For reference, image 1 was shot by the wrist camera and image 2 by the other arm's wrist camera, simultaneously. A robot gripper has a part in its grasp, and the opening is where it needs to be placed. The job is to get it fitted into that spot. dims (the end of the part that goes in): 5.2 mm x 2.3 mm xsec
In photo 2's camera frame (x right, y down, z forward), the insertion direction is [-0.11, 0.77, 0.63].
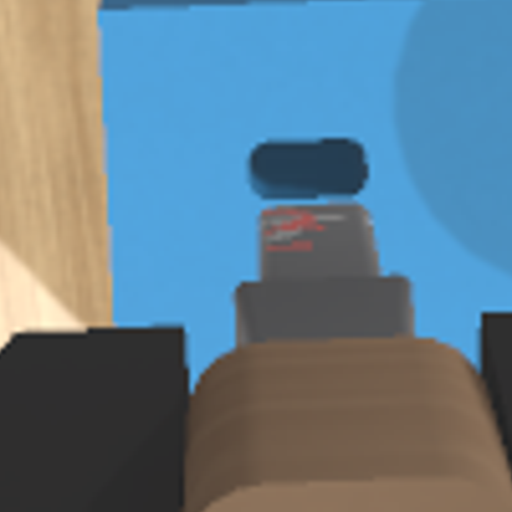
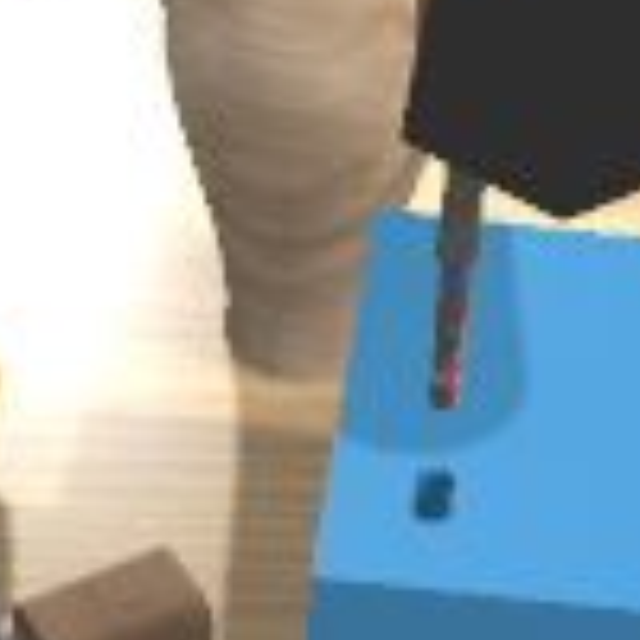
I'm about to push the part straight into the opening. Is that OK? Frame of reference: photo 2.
Yes. It's lined up and straight, so guide it straight in.
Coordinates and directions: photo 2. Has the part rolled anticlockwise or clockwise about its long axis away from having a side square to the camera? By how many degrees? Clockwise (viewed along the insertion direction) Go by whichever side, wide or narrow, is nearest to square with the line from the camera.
Hard to tell from this view: somewhere between 7° clockwise and 25° anticlockwise. I'd look again from closer, or from another side.
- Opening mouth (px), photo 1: (307, 169)
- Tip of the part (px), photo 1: (313, 222)
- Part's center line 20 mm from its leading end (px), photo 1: (327, 342)
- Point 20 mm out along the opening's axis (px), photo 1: (319, 271)
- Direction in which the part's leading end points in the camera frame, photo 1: [0.02, -0.18, 0.98]
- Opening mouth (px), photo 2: (433, 495)
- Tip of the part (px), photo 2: (443, 393)
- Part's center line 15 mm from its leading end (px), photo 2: (458, 240)
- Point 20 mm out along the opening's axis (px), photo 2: (452, 303)
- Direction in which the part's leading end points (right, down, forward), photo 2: [-0.11, 0.77, 0.63]
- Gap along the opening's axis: 11.0 mm
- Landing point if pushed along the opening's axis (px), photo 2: (433, 495)
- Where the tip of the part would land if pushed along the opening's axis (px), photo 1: (307, 169)
